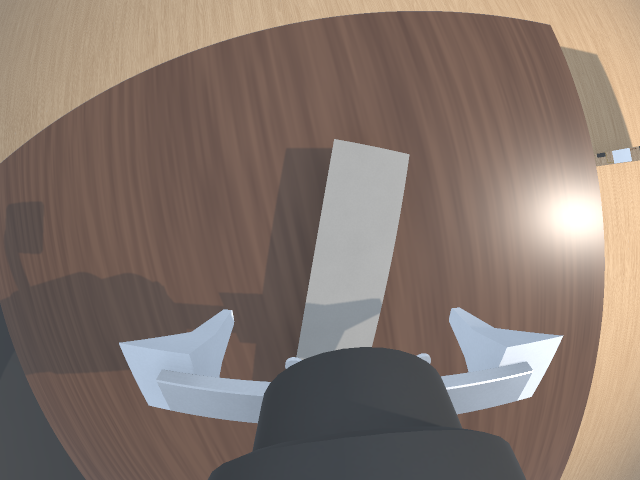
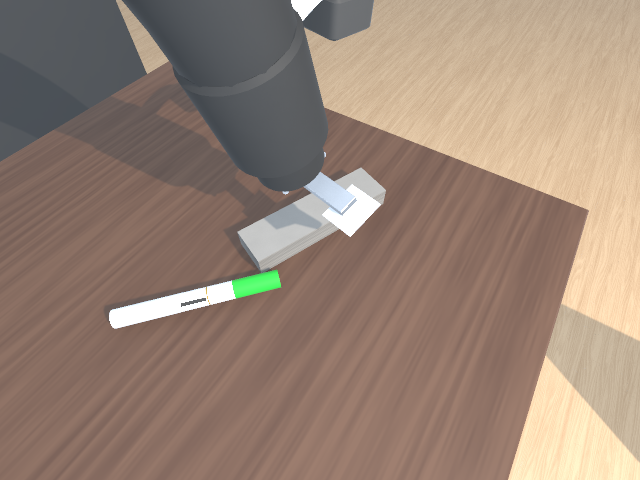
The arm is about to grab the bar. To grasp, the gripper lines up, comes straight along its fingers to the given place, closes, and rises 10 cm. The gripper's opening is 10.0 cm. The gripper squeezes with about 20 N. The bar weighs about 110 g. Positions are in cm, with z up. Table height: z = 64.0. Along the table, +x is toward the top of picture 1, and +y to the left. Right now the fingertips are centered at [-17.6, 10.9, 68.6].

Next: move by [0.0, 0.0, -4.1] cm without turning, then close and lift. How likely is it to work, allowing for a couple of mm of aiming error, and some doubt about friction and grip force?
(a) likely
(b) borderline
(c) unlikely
a

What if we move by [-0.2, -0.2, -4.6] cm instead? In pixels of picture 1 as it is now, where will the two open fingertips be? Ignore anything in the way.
[258, 294] and [422, 293]

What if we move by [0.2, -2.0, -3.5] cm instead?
[285, 293] and [456, 290]
